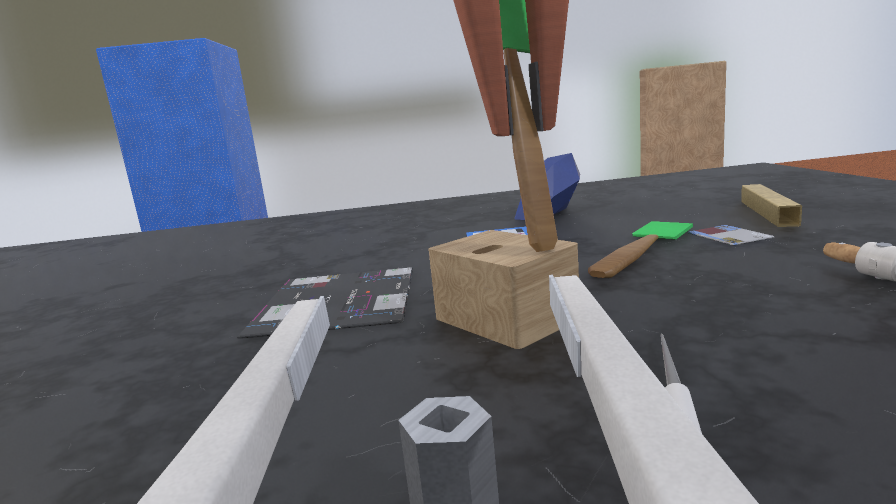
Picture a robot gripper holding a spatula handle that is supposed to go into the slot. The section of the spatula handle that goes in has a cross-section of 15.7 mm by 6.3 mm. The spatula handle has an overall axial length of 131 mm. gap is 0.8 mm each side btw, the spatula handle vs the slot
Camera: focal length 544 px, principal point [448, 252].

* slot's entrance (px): [487, 249]
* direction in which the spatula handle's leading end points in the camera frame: [0.17, 0.99, -0.02]
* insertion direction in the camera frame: [0.10, 0.96, 0.25]
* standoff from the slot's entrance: 1.0 mm
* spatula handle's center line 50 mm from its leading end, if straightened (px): [538, 136]
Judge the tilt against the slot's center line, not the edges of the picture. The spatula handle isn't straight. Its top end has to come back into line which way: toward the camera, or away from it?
toward
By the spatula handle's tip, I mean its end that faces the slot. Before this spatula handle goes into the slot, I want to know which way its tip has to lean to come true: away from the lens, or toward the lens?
Away from the lens
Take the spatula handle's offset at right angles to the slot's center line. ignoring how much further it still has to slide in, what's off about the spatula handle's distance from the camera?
it's too close
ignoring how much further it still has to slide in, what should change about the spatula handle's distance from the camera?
make it farther
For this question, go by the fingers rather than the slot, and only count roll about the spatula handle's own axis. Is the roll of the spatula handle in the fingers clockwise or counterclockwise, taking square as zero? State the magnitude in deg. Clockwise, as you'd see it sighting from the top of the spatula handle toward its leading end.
counterclockwise, 27°
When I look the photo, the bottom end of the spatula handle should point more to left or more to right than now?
left
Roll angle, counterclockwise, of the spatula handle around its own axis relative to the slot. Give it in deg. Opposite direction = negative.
0
